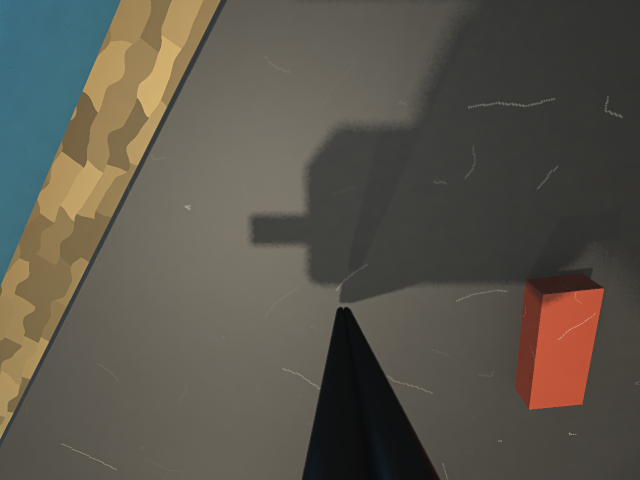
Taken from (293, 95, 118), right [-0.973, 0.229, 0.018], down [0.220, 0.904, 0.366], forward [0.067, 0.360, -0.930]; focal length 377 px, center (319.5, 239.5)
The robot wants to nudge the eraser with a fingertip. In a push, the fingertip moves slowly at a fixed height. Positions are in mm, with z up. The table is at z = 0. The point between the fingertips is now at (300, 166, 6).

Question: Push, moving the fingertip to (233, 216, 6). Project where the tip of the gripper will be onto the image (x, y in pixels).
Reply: (540, 385)

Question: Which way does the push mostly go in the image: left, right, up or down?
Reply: right

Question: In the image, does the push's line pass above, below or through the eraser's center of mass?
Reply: Below it

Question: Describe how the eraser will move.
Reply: It slides, and turns counterclockwise by about 20° (seen from above).
